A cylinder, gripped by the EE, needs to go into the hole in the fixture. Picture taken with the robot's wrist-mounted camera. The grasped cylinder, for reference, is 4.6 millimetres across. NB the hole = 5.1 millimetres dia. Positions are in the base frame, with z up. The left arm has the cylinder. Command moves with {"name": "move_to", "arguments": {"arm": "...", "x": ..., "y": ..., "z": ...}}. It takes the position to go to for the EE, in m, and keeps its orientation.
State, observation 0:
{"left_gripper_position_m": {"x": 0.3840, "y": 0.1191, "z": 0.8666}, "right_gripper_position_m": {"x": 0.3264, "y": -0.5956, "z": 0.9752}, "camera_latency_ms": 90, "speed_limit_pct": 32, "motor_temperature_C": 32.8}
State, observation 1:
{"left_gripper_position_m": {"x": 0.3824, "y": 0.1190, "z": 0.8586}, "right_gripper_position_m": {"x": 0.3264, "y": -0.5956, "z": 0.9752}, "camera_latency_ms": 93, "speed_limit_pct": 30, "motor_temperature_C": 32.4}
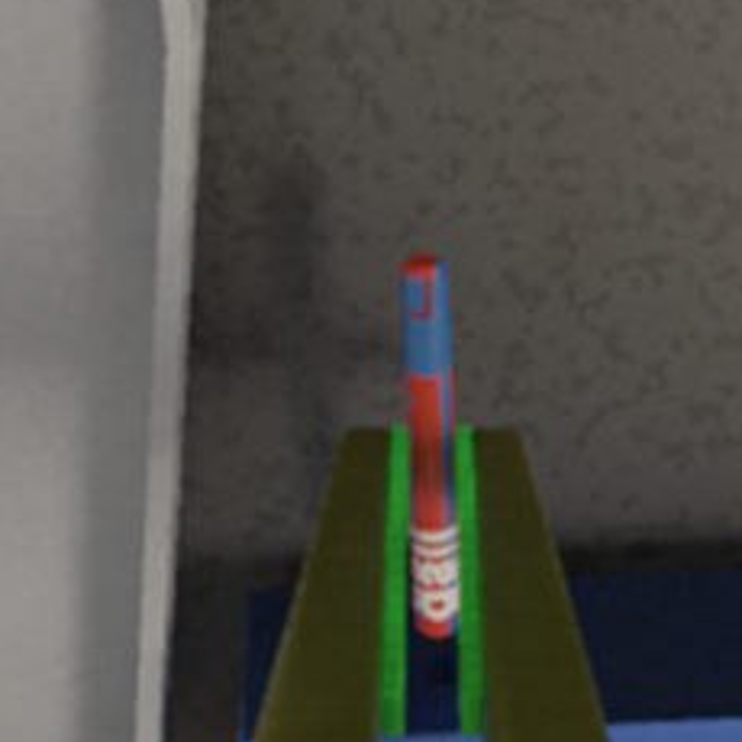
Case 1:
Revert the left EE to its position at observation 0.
{"name": "move_to", "arguments": {"arm": "left", "x": 0.3840, "y": 0.1191, "z": 0.8666}}
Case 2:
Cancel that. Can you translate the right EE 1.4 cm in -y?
{"name": "move_to", "arguments": {"arm": "right", "x": 0.3264, "y": -0.6096, "z": 0.9752}}
